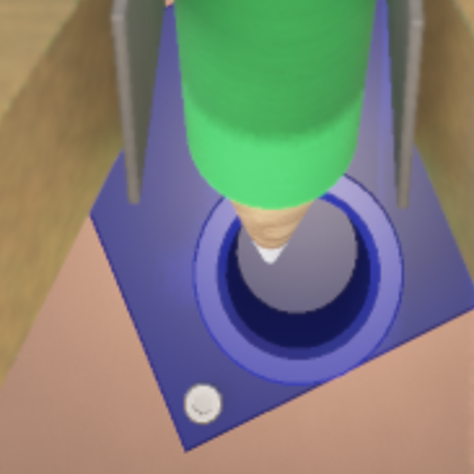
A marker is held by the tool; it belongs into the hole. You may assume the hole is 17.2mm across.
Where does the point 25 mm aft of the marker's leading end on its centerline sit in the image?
(271, 172)
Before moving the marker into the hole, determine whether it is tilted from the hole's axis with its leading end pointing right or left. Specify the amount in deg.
1.0 deg left
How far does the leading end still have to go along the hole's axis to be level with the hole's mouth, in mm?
Unclear from nearly end-on: about 0 to 18 mm. A look from the side would help.
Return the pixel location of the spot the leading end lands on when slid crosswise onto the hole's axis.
(298, 273)
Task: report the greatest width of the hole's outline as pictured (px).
154
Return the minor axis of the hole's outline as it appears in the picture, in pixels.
145
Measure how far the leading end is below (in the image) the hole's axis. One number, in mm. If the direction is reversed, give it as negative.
-2.0
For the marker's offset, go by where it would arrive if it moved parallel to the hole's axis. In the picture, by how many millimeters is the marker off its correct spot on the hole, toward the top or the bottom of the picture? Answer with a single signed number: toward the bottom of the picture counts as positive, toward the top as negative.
-2.0 mm
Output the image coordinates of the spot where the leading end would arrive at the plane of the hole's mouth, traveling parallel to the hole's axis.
(270, 254)
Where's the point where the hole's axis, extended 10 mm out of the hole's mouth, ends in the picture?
(298, 279)
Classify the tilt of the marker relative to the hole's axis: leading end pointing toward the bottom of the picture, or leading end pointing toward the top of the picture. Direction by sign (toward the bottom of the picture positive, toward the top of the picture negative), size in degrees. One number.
22.8
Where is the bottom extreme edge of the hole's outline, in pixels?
(298, 350)
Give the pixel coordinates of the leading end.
(270, 255)
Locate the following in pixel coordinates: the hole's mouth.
(298, 271)
